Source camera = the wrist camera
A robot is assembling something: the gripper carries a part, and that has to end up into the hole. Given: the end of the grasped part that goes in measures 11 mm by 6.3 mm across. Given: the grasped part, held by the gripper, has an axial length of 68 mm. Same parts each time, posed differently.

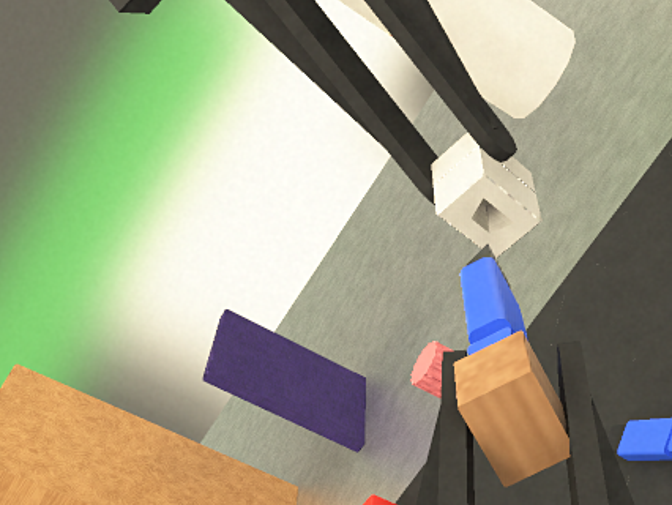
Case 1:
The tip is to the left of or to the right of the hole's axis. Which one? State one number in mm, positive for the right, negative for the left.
-2.7
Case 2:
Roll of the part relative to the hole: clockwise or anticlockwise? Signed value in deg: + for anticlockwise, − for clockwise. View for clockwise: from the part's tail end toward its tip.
-19
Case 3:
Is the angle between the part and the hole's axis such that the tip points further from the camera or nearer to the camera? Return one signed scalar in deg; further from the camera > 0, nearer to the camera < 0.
18
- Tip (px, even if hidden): (486, 270)
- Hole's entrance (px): (489, 218)

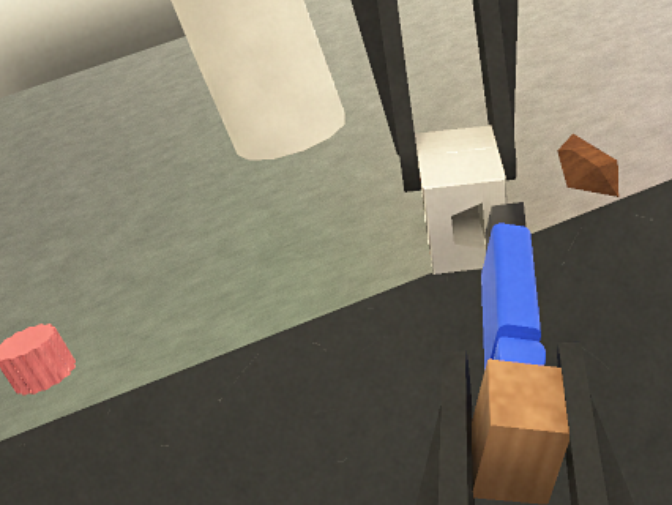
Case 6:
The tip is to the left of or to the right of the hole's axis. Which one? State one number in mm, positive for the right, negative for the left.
7.3
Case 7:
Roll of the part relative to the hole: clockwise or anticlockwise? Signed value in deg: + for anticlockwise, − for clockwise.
-15
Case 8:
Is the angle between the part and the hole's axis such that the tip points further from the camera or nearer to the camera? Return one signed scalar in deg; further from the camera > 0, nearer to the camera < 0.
-1
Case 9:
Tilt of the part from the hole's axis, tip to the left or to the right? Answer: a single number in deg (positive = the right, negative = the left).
6
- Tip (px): (503, 220)
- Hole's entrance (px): (468, 228)

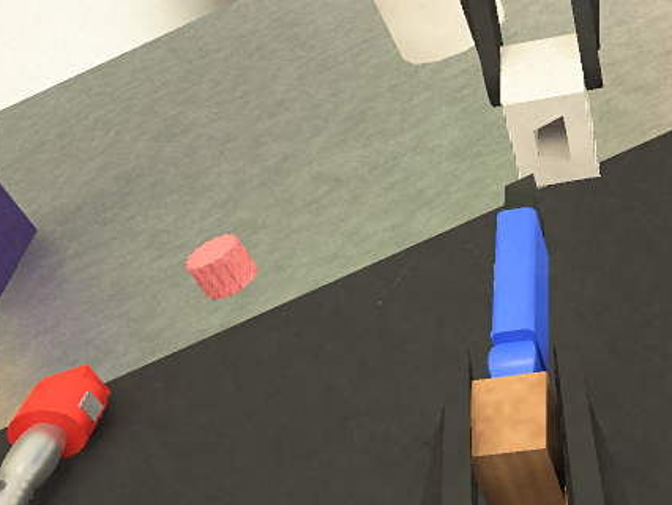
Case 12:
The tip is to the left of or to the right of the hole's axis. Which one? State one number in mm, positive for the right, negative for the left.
-6.4
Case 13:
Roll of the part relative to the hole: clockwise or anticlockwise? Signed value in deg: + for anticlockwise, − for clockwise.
1
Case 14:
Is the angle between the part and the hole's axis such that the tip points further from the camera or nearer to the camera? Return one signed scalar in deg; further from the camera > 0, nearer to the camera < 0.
-5
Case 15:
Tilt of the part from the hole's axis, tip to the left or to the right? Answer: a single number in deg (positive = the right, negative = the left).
2
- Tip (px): (523, 194)
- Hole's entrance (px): (552, 142)

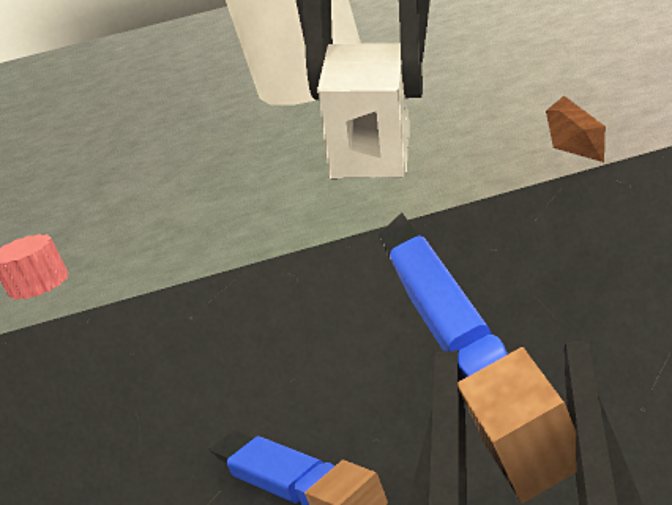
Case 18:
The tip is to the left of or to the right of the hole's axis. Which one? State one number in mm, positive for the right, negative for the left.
9.2
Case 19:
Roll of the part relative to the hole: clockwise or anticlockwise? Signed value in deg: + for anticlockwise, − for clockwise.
17
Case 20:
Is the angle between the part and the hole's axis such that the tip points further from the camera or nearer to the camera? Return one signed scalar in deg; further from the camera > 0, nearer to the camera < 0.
5
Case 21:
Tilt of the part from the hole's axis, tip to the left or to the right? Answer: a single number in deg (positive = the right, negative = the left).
-21
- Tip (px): (397, 238)
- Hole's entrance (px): (363, 135)

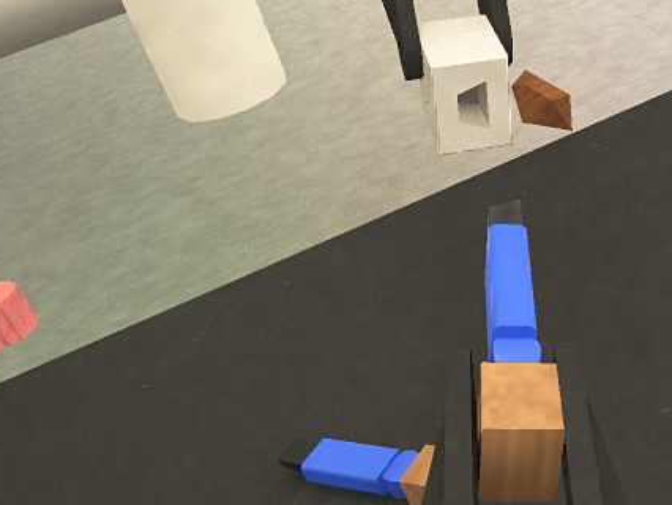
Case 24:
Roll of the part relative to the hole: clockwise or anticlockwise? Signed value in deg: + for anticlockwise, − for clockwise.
-7
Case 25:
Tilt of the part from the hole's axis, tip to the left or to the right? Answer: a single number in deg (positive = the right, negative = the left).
10
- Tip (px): (503, 220)
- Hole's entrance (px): (473, 107)

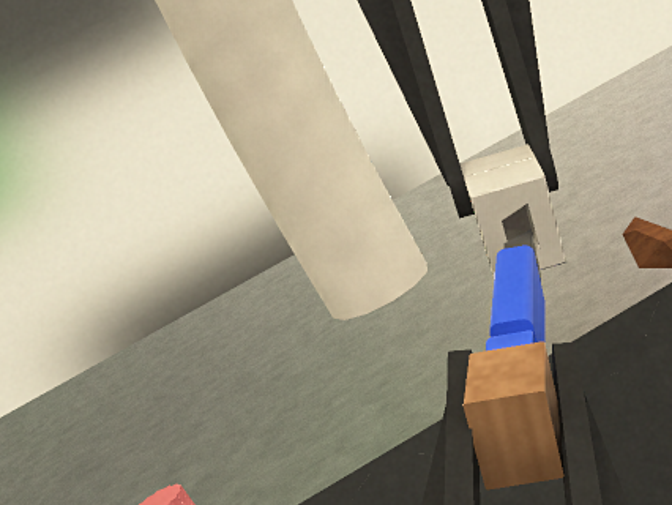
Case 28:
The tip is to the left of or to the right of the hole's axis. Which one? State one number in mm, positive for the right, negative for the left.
-1.5
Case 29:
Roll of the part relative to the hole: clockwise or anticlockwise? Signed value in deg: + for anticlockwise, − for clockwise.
-3
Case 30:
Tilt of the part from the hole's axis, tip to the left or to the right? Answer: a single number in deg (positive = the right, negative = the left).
10
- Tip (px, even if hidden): (521, 254)
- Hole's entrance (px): (519, 230)

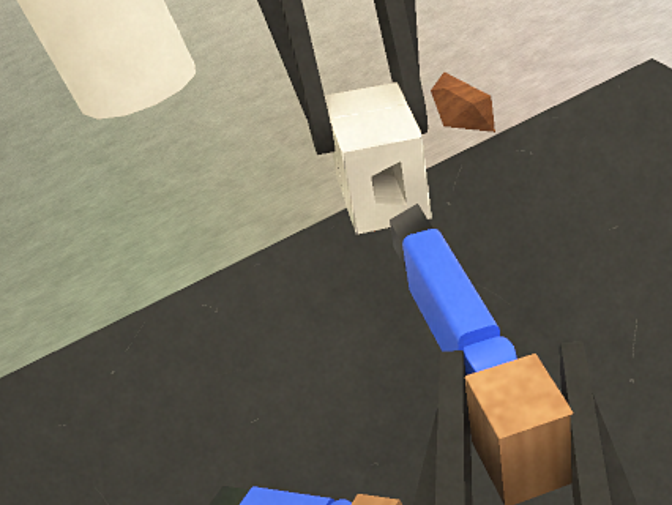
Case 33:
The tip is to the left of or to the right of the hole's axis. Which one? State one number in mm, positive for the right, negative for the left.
0.0
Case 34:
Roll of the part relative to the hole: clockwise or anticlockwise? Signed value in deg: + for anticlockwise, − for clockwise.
0
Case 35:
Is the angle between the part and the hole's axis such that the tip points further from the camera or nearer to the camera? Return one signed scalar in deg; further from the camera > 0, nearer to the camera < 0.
0
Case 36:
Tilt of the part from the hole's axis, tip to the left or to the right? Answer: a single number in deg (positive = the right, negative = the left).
-5
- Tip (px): (405, 228)
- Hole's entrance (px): (388, 186)

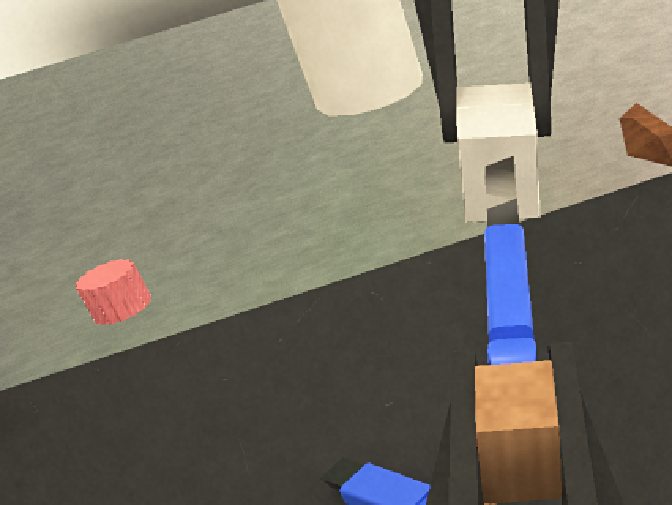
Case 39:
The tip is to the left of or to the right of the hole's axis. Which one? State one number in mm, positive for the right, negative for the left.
0.0
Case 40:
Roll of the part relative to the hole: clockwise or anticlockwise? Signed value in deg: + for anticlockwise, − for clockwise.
0
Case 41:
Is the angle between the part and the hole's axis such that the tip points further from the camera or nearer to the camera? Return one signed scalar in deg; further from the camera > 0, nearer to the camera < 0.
0
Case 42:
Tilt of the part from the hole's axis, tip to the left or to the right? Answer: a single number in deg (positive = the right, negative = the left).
0
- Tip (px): (503, 220)
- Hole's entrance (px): (500, 179)
